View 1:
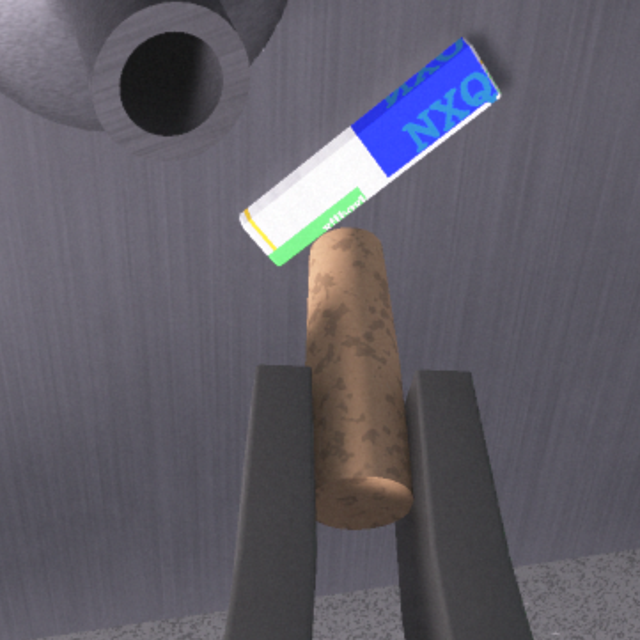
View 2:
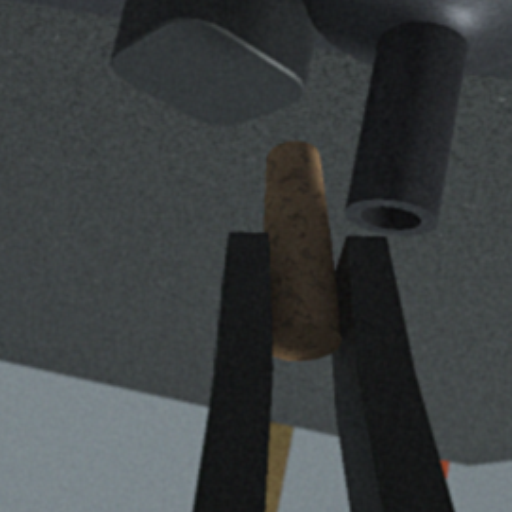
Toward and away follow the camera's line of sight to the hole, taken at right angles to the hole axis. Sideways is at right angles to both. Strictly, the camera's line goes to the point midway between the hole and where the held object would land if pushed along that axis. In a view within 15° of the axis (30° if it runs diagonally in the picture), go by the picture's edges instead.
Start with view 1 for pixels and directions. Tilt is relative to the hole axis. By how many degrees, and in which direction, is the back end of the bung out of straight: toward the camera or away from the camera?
12°, away from the camera
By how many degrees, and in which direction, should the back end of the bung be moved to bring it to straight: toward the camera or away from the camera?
12°, toward the camera
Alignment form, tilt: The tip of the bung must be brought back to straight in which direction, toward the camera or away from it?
The tip must be brought back 12° away from the camera.
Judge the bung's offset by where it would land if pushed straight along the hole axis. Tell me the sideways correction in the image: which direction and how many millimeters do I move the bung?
Left, 10.8 mm
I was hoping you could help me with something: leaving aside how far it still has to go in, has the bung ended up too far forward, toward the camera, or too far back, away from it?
back
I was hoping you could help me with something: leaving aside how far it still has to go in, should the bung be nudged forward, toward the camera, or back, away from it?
forward
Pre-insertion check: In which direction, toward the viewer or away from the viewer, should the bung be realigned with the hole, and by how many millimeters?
Toward the viewer, 32.0 mm
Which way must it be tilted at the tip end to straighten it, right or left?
left
